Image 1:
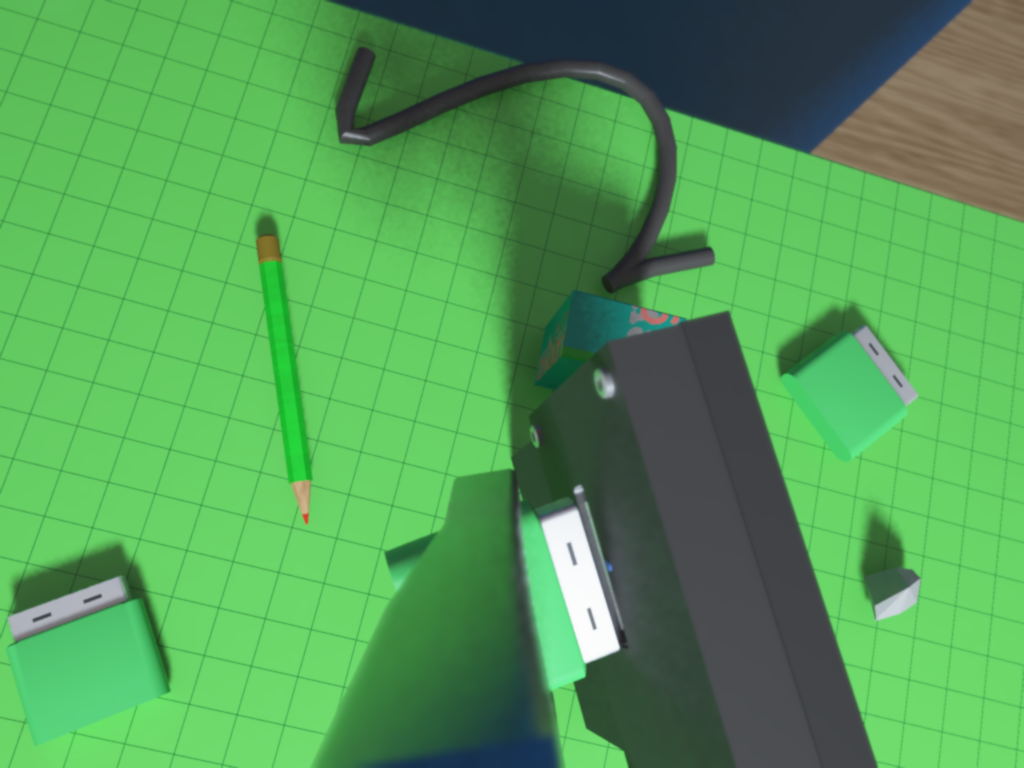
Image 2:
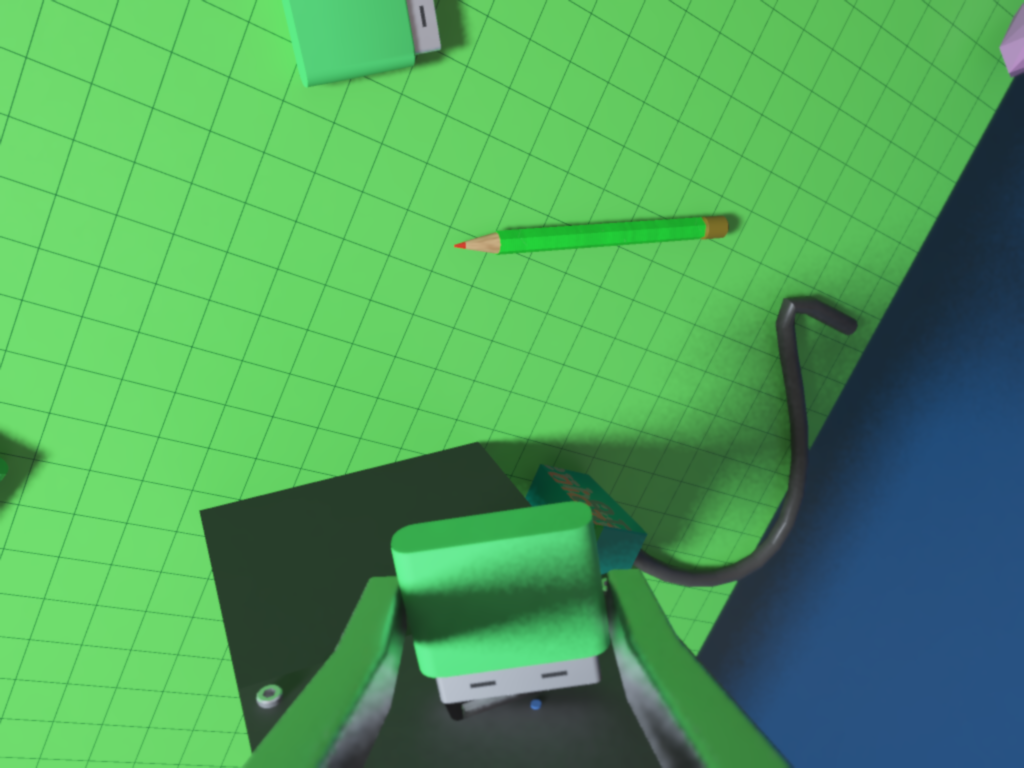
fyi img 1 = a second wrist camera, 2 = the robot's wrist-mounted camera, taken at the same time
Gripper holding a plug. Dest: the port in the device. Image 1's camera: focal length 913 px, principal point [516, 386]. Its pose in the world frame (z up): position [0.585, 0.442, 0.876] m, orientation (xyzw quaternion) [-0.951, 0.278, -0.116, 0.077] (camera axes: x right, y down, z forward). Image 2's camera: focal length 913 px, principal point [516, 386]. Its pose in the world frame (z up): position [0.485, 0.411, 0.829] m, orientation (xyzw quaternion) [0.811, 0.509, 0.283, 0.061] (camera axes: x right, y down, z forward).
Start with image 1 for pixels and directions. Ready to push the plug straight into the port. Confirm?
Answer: No. Tilt the plug's tail end 4 deg up in the image and 5 deg toward the camera, pivoting on its leading end. Roll it 22 deg counterclockwise, as seen from its tail end. Move the plug 1.0 mm up in the image and 1.3 mm away from the camera. Then push it straight in.
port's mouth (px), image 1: [600, 566]
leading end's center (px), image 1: [594, 573]
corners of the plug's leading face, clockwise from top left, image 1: [567, 494], [576, 504], [621, 652], [610, 637]
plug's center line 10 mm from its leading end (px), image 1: [546, 592]
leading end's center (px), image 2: [521, 682]
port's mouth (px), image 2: [523, 683]
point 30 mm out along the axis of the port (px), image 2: [516, 562]
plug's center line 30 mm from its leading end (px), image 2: [496, 556]
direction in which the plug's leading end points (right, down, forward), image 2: [0.15, 0.91, 0.39]
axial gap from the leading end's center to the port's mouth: 2.0 mm
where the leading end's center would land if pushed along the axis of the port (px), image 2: [521, 689]
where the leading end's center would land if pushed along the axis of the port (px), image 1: [603, 570]
